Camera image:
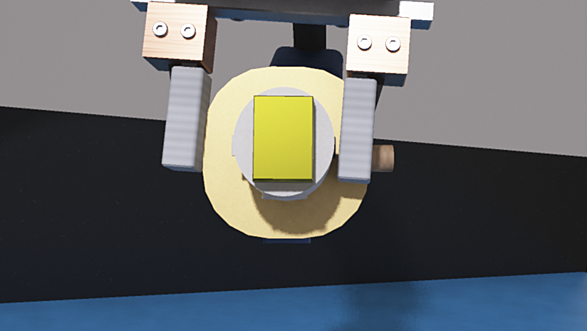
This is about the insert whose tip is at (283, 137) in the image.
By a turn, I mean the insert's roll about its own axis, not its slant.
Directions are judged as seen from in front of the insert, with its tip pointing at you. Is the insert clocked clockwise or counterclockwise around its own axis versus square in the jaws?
counterclockwise
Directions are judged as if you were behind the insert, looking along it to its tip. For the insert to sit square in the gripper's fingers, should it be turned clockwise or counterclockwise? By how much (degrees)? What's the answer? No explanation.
4° counterclockwise
